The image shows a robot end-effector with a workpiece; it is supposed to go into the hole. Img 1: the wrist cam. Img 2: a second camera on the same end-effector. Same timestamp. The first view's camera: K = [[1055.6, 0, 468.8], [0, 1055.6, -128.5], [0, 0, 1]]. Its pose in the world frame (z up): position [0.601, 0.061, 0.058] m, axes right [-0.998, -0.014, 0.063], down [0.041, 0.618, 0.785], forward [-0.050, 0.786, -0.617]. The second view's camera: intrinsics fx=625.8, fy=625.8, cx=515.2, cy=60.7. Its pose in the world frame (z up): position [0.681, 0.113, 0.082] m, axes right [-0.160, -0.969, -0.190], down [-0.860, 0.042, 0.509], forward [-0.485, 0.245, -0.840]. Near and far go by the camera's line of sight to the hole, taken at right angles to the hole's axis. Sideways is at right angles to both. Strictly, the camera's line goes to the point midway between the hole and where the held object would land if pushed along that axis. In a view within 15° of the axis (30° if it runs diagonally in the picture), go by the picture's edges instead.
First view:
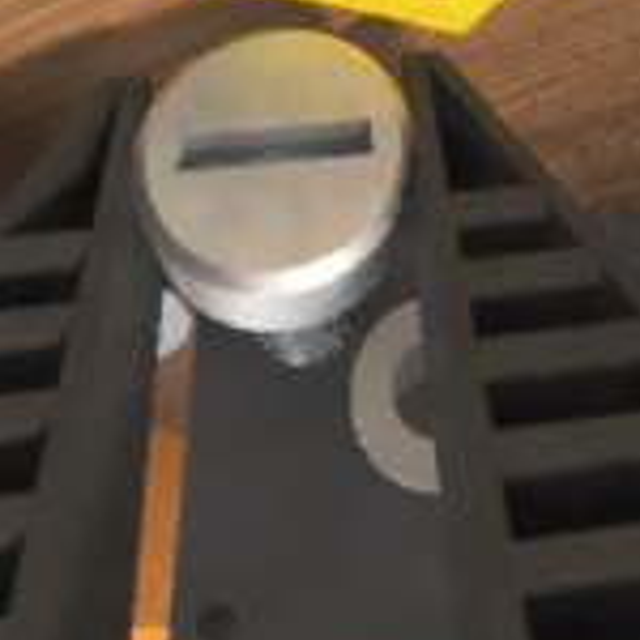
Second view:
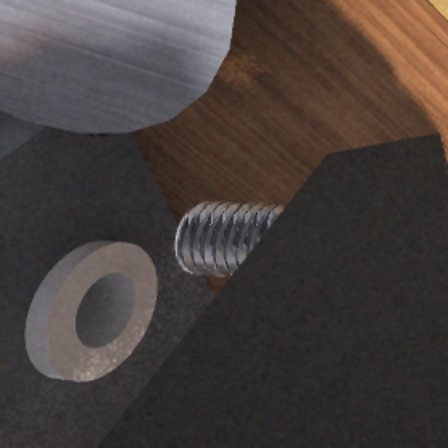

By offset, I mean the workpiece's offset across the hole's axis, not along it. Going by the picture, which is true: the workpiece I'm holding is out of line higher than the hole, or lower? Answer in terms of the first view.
higher
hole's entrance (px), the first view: (438,387)
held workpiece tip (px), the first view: (303,311)
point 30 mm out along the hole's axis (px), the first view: (452,321)
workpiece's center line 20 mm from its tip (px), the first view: (293,252)
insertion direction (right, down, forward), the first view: [-0.07, 0.62, 0.78]
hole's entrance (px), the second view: (107,309)
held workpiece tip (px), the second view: (200,235)
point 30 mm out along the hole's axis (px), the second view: (257,326)
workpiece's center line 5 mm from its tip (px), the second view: (227,237)
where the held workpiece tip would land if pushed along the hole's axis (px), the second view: (81,226)
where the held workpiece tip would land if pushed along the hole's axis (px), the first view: (312,363)
